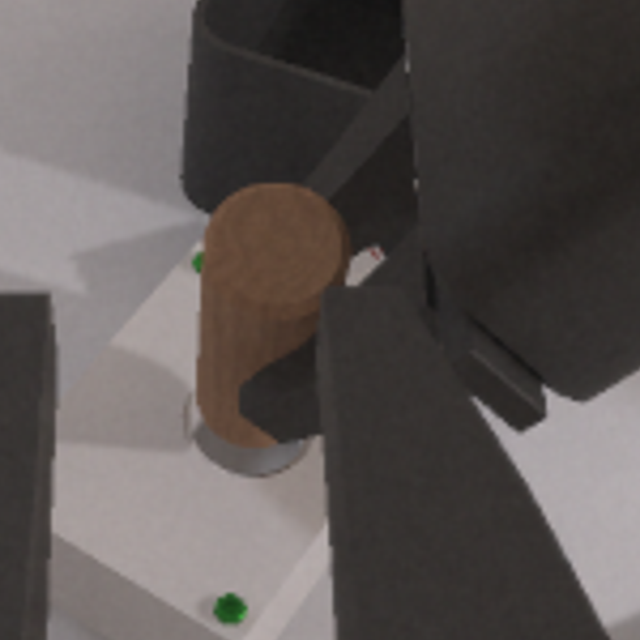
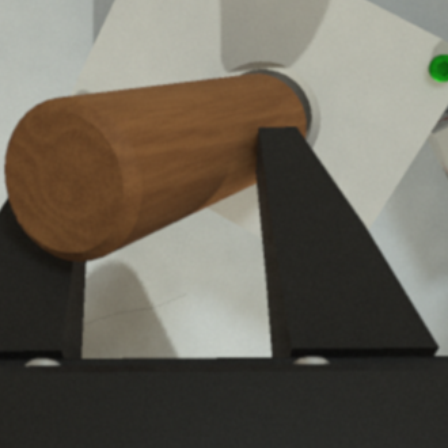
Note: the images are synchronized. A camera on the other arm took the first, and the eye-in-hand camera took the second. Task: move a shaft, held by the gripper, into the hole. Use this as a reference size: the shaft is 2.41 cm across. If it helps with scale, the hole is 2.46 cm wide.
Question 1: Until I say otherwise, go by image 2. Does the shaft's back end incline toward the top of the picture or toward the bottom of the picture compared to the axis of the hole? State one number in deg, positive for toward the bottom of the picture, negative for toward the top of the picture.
-1
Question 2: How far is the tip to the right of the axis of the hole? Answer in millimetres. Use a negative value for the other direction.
0
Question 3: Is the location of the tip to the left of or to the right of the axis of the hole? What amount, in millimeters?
0 mm
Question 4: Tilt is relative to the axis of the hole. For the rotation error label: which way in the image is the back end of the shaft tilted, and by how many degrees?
Left, 17°
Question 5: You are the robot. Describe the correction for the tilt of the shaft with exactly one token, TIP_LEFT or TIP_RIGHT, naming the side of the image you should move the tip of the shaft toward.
TIP_LEFT
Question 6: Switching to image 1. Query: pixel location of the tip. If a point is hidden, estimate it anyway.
(253, 395)
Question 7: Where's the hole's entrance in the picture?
(249, 420)
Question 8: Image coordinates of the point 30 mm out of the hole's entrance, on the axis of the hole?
(262, 336)
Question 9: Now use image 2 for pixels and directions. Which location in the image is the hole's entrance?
(261, 120)
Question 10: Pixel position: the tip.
(258, 125)
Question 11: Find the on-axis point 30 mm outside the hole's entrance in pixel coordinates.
(251, 138)
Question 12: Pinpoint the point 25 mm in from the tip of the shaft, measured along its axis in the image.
(214, 138)
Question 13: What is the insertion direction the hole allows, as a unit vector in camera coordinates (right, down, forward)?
[0.21, -0.20, 0.96]
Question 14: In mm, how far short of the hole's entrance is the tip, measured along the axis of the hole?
10 mm
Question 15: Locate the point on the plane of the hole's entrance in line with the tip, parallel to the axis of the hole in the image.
(261, 119)
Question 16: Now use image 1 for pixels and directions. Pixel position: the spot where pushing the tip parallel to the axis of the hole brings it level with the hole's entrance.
(249, 420)
